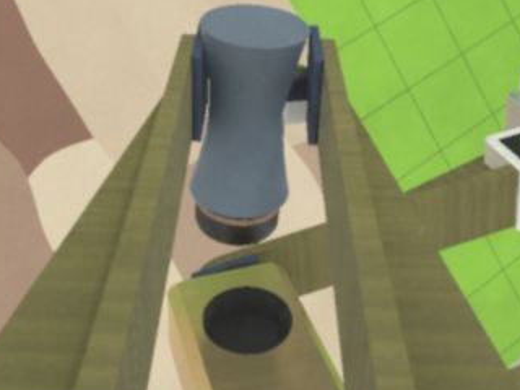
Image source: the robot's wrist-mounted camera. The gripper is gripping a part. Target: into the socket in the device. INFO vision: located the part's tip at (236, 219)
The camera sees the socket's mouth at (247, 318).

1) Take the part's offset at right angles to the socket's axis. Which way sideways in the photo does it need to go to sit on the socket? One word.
right
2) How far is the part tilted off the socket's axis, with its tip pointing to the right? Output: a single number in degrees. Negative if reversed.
-3
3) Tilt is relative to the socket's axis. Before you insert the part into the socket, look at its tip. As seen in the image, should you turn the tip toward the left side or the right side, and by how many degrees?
The right side, 3 degrees
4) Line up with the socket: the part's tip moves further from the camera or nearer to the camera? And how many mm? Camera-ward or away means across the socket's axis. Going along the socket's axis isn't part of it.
Nearer, 9.8 mm
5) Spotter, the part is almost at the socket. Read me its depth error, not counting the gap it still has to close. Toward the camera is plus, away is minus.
-9.8 mm
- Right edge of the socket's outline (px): (292, 319)
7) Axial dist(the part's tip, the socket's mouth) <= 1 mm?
No
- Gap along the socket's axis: 17.5 mm
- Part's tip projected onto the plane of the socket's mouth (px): (234, 284)
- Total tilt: 3°
